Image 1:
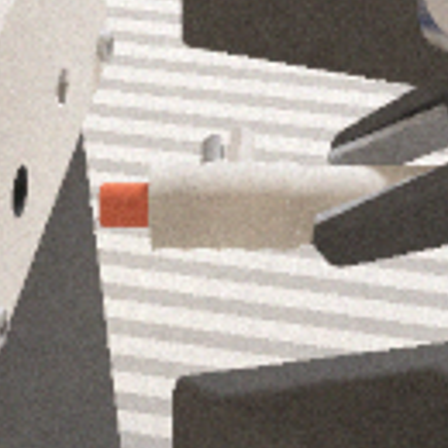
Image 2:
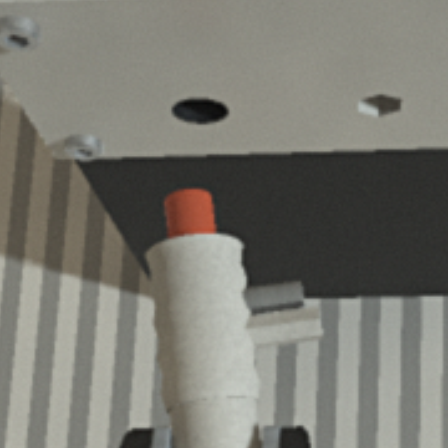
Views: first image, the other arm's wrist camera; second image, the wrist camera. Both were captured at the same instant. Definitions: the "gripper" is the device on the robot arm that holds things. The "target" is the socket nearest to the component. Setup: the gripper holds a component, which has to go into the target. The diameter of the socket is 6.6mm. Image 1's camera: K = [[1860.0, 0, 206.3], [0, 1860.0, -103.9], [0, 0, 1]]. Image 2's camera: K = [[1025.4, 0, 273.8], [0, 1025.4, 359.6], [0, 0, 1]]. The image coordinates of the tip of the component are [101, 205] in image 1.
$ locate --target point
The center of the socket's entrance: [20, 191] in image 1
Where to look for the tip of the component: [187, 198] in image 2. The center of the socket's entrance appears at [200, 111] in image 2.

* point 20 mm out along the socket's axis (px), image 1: [165, 204]
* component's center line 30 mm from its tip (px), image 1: [327, 205]
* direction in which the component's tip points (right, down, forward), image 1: [-1.00, 0.01, 0.08]
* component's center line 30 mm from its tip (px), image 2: [216, 436]
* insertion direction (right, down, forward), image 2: [0.00, -0.98, 0.22]
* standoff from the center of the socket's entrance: 12 mm
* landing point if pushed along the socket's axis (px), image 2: [189, 111]
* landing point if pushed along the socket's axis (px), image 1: [17, 198]
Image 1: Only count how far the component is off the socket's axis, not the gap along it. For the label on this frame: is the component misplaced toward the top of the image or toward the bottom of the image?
Bottom
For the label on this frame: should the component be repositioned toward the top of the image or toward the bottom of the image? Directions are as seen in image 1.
Top
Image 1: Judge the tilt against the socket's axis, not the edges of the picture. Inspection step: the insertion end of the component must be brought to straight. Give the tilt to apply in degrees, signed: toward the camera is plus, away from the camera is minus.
-5.3°
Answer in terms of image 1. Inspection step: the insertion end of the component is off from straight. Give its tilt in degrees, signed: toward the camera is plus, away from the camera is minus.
5.3°
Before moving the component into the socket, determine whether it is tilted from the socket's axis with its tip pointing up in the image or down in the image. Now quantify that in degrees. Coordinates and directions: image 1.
down, 5.0°
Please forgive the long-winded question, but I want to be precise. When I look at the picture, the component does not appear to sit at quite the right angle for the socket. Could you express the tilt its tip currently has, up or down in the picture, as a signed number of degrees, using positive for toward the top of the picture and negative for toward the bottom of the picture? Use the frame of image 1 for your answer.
-5.0°
